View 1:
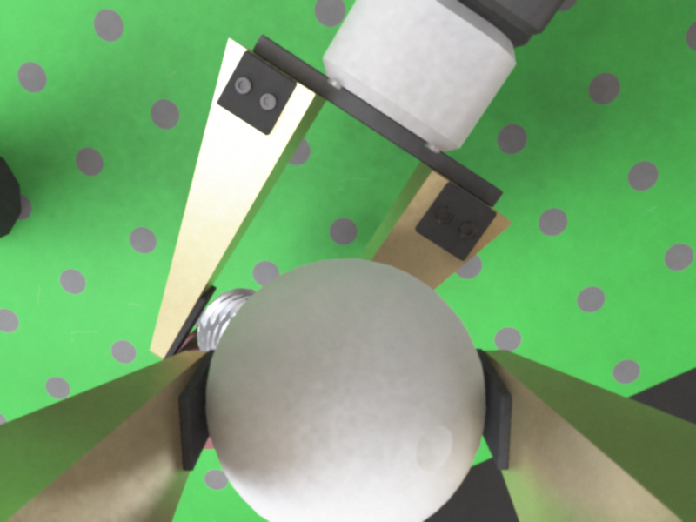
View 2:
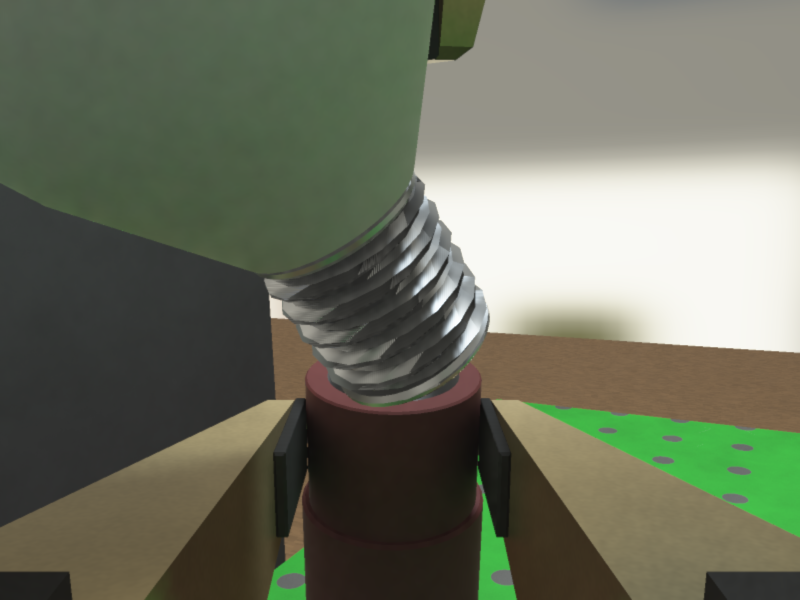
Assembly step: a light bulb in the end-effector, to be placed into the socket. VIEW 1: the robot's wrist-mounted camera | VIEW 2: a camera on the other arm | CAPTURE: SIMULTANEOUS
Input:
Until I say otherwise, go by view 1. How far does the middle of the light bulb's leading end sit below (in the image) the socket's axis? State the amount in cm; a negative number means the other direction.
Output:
-2.90
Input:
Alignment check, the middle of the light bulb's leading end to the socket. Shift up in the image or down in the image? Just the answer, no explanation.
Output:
down
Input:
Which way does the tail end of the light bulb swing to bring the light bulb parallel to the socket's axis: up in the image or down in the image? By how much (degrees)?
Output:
up, 1°
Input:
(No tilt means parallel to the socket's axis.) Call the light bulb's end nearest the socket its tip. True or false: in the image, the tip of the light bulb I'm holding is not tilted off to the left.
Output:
False
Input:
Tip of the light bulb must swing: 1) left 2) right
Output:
2
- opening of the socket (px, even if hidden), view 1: (205, 400)
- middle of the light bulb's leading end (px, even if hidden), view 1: (237, 329)
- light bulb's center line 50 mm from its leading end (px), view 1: (322, 380)
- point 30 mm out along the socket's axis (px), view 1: (181, 438)
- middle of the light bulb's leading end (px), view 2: (414, 345)
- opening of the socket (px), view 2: (393, 373)
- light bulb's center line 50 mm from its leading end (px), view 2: (217, 40)
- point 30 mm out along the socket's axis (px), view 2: (394, 226)
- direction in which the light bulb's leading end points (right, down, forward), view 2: [0.46, 0.72, 0.51]
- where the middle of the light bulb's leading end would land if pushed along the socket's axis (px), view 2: (412, 454)
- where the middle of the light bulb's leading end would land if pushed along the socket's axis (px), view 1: (247, 315)
